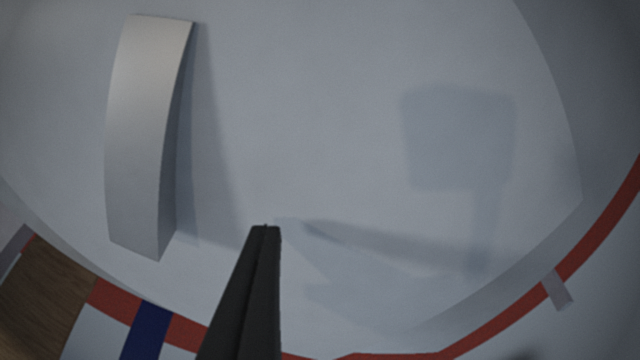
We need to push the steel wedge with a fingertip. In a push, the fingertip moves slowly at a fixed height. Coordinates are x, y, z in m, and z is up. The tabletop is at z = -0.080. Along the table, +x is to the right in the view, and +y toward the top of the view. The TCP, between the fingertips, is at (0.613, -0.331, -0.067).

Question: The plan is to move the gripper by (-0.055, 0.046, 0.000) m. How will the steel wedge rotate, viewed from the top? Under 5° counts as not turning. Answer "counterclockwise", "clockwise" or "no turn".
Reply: counterclockwise

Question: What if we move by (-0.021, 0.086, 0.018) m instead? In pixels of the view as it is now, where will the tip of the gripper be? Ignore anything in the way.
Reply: (154, 41)

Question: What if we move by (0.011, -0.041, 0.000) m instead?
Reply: (297, 281)
